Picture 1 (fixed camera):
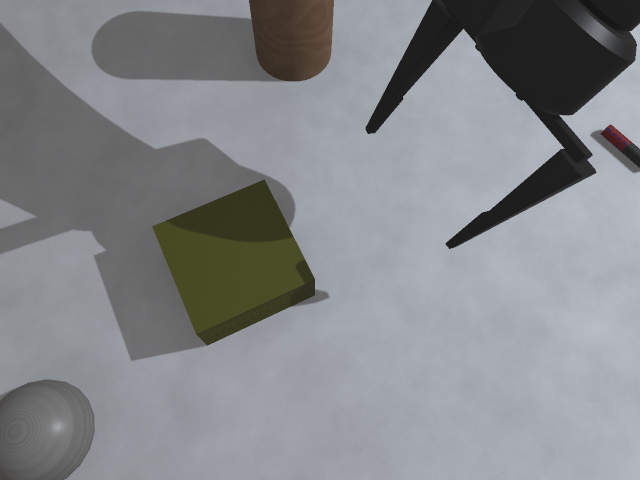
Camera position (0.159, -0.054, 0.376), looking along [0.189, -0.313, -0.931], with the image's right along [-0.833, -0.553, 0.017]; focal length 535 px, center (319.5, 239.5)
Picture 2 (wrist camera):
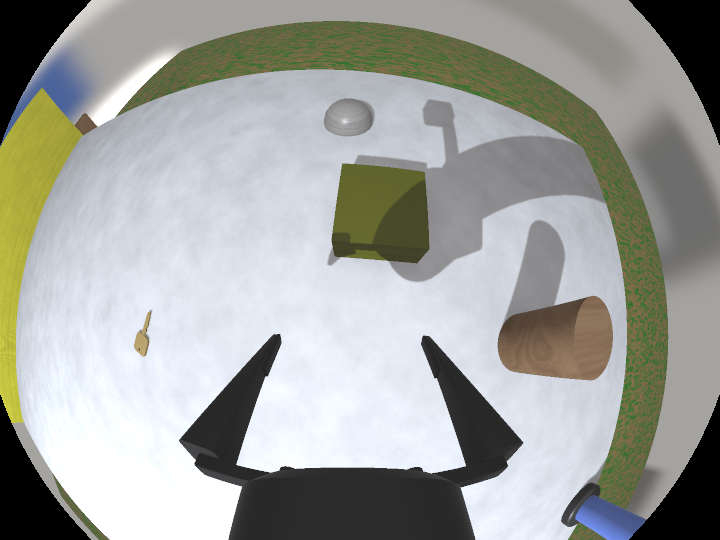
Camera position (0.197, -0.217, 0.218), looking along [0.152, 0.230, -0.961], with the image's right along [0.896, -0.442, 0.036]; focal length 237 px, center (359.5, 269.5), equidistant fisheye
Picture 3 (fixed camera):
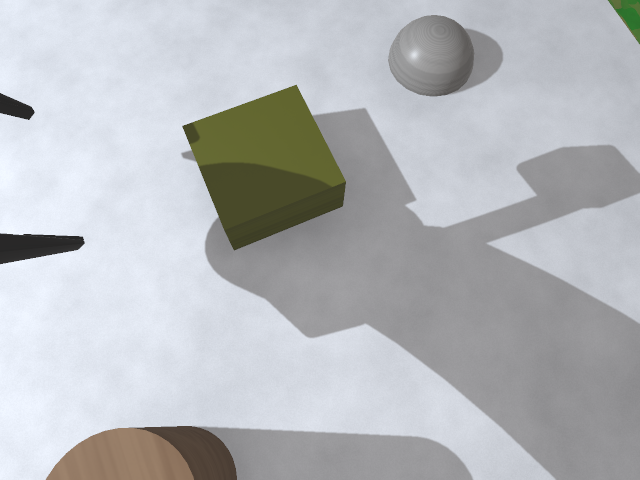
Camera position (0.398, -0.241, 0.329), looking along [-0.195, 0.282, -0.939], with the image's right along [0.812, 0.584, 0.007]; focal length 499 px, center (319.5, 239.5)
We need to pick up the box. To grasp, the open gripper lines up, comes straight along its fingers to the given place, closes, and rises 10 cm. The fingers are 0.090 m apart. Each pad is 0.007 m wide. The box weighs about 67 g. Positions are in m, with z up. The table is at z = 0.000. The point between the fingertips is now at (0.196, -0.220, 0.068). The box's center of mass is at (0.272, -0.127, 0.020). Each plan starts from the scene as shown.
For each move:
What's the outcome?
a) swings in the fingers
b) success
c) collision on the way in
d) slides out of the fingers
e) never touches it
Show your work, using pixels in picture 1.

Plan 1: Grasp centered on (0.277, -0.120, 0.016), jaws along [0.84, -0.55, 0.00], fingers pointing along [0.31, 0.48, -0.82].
Open fingertips: (204, 213) and (247, 324)
Their height above the table: 0.016 m
Way in: clear.
The fingers overlap it by 0.031 m from their tips.
Width at the pads: 0.082 m
Once gripped, the pads press on it head-on.
Weight: about 67 g
Center of mass: (236, 262)
The pads can hold that.
Answer: b

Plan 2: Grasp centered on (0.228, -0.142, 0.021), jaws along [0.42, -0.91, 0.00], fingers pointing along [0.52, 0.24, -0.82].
Open fingertips: (287, 341) and (309, 218)
Their height above the table: 0.021 m
Way in: clear.
The fingers overlap it by 0.021 m from their tips.
They meet a corner or a slope.
That's too steep for friction to hold.
Answer: d
